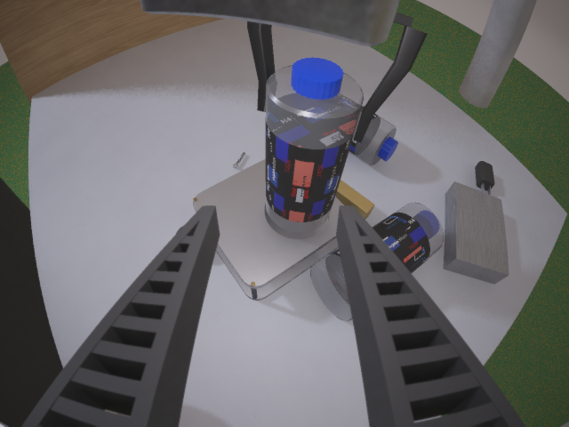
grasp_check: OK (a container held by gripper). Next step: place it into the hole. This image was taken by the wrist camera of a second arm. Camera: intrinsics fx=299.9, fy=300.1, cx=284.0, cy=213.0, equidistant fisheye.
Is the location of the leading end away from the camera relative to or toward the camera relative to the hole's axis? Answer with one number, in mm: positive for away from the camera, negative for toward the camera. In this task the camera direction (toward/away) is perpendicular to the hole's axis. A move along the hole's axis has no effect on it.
-0.1

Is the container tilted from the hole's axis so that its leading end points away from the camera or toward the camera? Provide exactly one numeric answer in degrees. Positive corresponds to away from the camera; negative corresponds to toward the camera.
0
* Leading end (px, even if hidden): x=298, y=205
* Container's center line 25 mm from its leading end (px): x=300, y=189
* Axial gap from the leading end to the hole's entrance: 9.0 mm
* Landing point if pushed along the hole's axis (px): x=297, y=210
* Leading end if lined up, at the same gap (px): x=297, y=205
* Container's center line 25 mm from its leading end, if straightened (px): x=300, y=189
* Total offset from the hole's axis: 0.4 mm
